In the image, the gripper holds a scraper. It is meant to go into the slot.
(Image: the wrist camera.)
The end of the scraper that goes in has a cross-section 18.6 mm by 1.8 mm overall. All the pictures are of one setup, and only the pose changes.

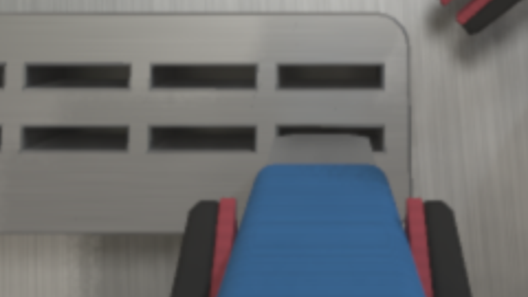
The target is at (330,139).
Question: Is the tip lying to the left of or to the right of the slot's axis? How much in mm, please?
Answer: Left, 1.8 mm

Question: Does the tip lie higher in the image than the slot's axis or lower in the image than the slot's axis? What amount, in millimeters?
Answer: Higher, 0.8 mm

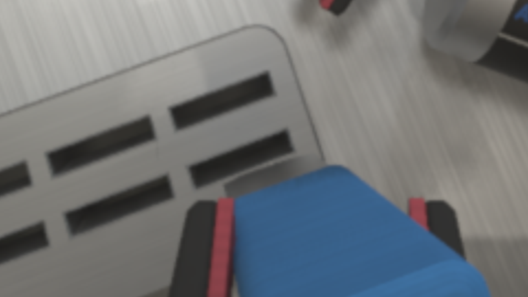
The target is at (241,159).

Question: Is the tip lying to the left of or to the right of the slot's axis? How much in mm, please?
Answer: Right, 5.0 mm

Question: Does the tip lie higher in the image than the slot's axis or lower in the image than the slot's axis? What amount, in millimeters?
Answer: Lower, 0.9 mm

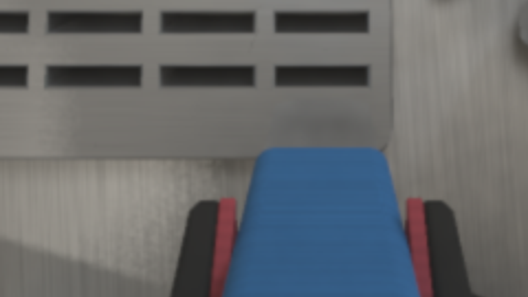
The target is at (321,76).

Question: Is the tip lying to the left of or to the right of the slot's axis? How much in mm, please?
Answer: Right, 0.1 mm

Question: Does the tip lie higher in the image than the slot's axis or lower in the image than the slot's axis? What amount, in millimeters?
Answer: Lower, 0.1 mm

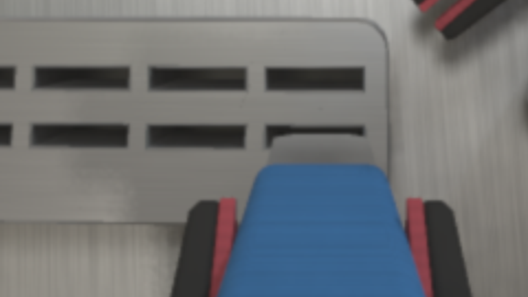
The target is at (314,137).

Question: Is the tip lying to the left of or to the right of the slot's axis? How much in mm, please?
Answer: Right, 2.5 mm

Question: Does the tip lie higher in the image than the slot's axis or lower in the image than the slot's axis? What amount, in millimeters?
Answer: Higher, 2.5 mm

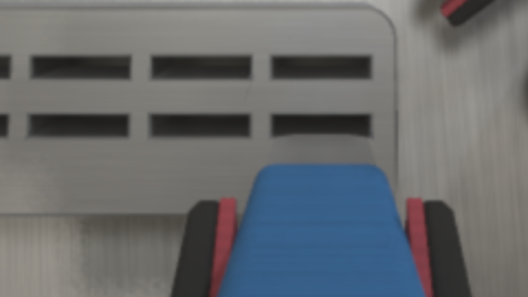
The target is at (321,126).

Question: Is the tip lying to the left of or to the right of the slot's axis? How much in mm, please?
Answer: 0.0 mm

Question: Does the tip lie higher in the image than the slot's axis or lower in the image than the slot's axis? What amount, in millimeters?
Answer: 0.0 mm

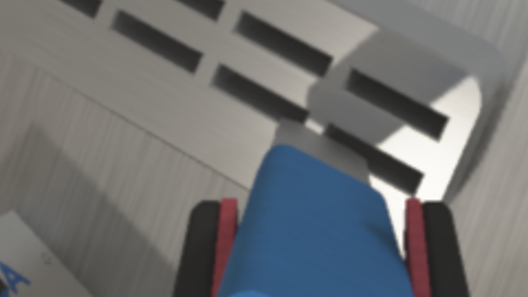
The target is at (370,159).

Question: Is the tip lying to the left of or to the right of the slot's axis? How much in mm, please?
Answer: Left, 9.6 mm

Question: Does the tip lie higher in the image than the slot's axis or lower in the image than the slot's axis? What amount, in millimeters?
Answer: Higher, 4.5 mm
